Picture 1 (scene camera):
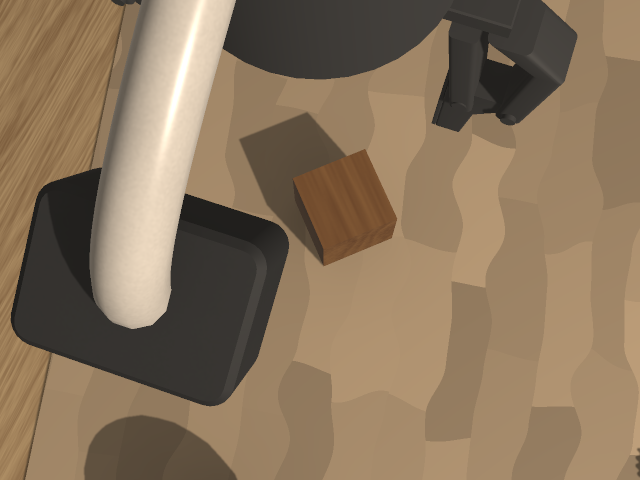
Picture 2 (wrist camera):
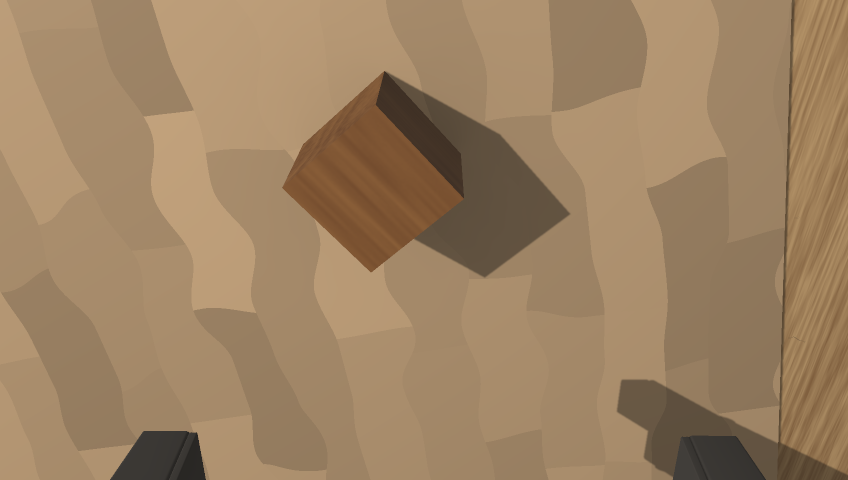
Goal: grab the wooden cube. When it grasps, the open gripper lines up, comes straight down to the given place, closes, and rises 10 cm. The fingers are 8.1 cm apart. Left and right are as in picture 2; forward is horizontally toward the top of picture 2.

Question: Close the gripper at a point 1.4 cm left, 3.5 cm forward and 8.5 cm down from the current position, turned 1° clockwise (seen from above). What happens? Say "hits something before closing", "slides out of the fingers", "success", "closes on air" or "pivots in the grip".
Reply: slides out of the fingers
